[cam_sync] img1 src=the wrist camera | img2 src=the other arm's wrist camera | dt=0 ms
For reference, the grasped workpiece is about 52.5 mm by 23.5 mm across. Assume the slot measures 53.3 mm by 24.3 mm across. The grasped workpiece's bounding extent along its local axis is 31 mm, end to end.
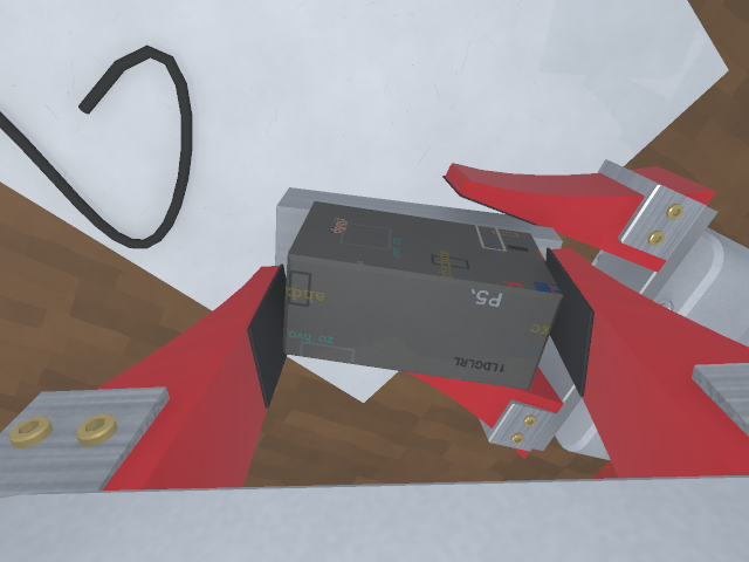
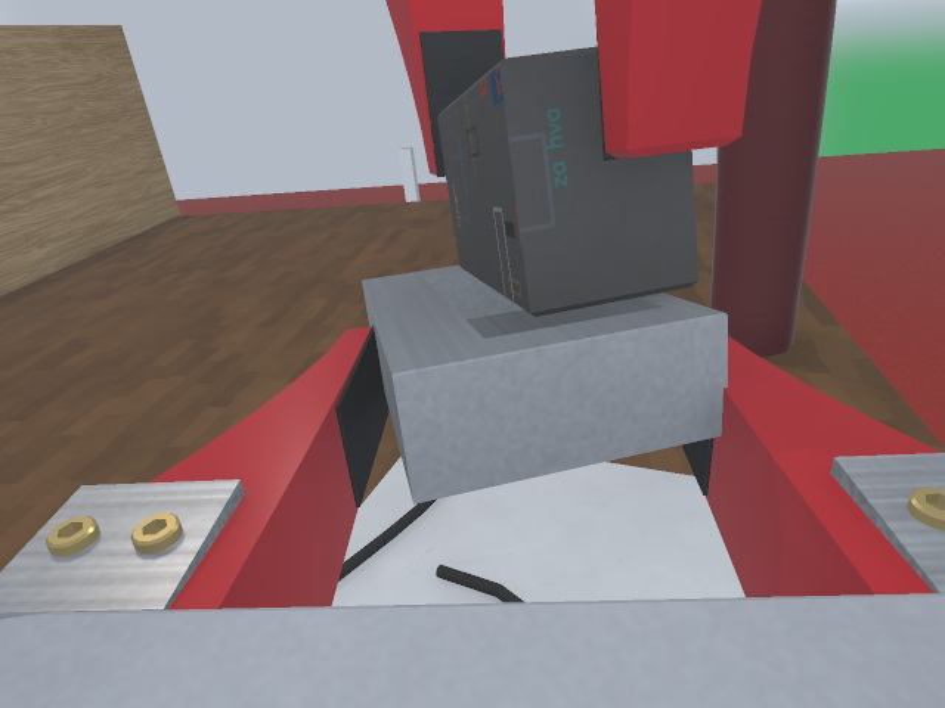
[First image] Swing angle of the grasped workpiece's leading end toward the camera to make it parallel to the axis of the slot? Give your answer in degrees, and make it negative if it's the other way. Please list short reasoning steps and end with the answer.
If it were straight, the grasped workpiece would be seen about 25° from end-on
It's seen about 26° from end-on
Its tail end leans 26 - 25 = 1° away from the camera, so its leading end points toward the camera
Answer: -1
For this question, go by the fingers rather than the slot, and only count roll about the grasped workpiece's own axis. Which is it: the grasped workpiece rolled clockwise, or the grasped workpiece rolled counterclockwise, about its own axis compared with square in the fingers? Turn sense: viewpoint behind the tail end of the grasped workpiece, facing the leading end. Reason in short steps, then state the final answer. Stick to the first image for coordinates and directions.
Across its leading end, its midline runs from (314, 244) to (513, 273)
Square in the fingers, that would run from (315, 264) to (516, 253)
So it's rolled about 13° clockwise
Answer: Clockwise
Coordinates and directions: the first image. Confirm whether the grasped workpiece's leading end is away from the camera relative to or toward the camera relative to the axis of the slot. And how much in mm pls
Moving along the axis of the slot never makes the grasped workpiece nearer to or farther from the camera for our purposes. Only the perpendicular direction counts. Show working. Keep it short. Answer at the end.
The first image: leading end at (414, 259), slot at (415, 283)
The second image: leading end at (553, 277), slot at (516, 289)
Let g be the gap along the axis, d the offset away from the first image's camera, and s the offset to the right in the first image
s ≈ 0.0 mm
In the first image it looks -6.1 mm out along the axis: 0.46 g + 0.89 d = -6.1
In the second image it looks 1.4 mm out along the axis: 0.98 g - 0.09 d - 0.17 s = 1.4
Solving: g = 0.8 mm, d = -7.2 mm
Answer: Toward, 7.2 mm
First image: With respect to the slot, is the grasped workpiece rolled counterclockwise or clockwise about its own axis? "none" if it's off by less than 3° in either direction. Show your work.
Across its leading end, its midline runs from (314, 244) to (513, 273)
Matched to the slot, that would run from (314, 246) to (513, 272)
So it's rolled about 1° clockwise
Answer: none
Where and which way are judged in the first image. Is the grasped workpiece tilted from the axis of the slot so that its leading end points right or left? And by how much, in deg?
Right, 1°
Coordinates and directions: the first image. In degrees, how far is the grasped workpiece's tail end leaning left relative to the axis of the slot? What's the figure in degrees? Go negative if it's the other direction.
1
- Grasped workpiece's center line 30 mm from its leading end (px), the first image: (415, 324)
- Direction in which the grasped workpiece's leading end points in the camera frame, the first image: [0.06, -0.47, 0.88]
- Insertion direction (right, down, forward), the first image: [0.05, -0.45, 0.89]
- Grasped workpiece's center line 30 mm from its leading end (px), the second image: (532, 91)
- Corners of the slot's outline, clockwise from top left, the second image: (423, 278), (536, 260), (663, 306), (483, 338)
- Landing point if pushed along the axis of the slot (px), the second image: (554, 281)
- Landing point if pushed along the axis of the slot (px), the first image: (414, 257)
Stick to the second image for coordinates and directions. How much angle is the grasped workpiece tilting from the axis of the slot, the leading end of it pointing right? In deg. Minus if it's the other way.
1
